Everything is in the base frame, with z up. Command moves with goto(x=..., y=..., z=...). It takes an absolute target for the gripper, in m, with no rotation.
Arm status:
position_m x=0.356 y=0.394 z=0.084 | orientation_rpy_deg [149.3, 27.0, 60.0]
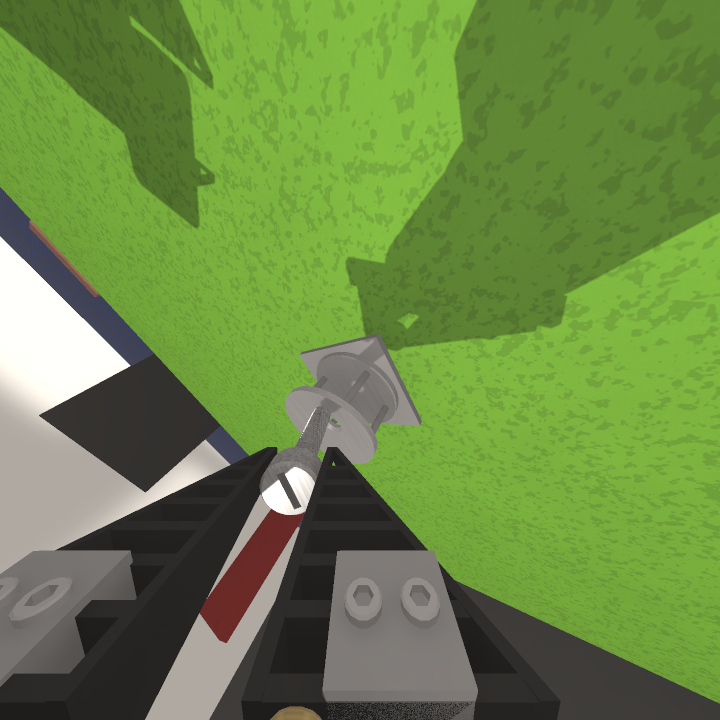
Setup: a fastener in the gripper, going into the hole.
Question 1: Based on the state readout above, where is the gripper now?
x=0.356 y=0.394 z=0.084
